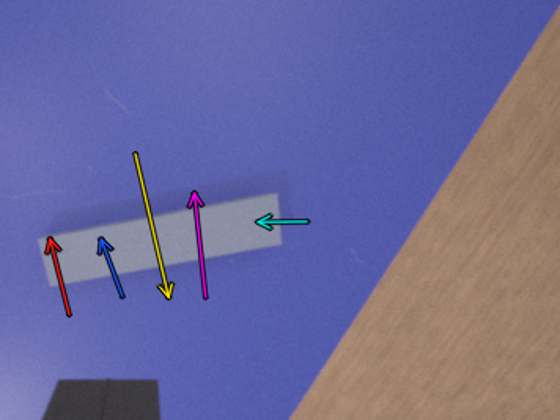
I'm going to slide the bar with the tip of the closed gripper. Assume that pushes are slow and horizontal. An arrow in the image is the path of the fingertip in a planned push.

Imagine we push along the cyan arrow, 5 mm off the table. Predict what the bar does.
It slides along with almost no turn.
